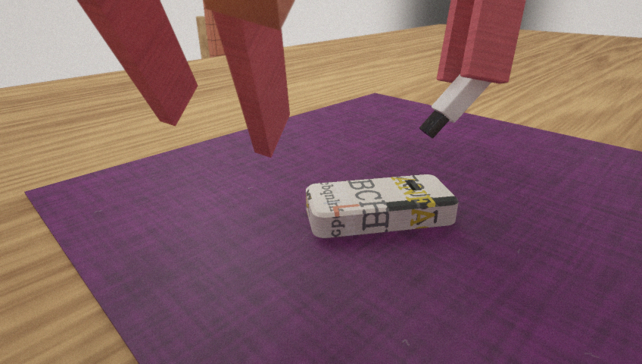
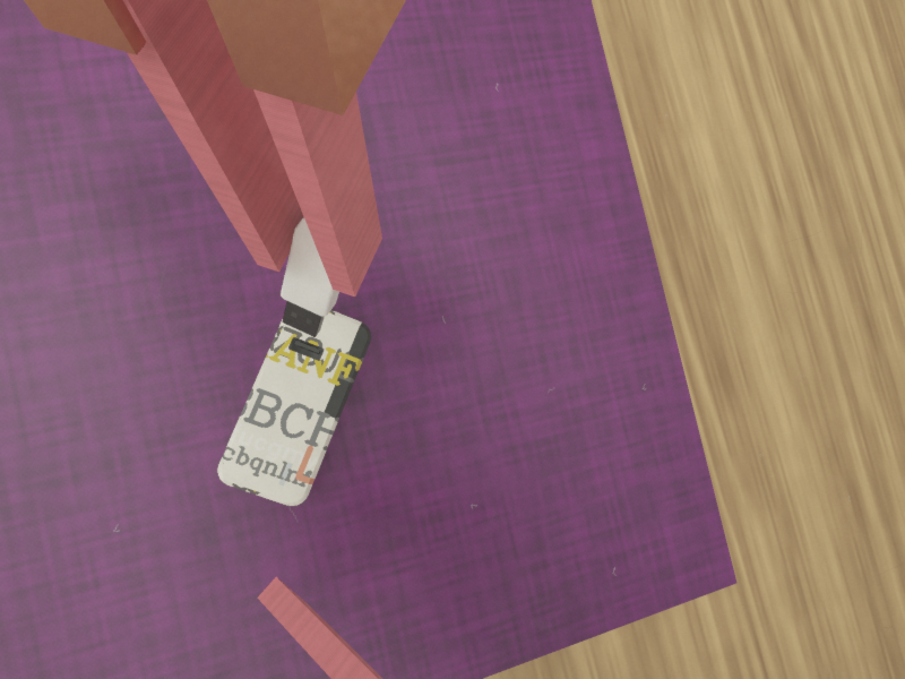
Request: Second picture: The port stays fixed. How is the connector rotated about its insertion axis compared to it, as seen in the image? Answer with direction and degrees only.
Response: clockwise 6 degrees

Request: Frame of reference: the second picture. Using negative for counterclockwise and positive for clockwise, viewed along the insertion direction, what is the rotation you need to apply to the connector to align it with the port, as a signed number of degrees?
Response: -6°

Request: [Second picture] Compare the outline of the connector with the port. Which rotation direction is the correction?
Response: Counterclockwise

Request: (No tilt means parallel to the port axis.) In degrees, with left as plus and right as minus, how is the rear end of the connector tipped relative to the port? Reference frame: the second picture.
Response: -12°

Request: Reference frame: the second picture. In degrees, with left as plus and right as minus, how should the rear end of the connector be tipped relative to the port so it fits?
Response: +12°

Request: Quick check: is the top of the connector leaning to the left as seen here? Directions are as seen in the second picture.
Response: No.

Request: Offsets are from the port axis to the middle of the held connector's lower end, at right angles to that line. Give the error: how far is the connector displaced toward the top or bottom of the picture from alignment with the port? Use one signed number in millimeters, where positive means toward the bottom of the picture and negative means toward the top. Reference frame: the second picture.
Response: -5 mm

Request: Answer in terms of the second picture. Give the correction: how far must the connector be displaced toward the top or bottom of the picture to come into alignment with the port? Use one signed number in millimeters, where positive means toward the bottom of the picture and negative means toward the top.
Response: +5 mm

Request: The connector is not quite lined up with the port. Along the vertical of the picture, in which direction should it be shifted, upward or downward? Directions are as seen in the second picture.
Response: Downward

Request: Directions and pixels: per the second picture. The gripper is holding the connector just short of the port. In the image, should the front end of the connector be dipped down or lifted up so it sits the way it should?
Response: up

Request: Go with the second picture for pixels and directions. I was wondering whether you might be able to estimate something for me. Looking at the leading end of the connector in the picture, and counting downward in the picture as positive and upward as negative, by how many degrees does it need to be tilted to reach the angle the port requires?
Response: -39°
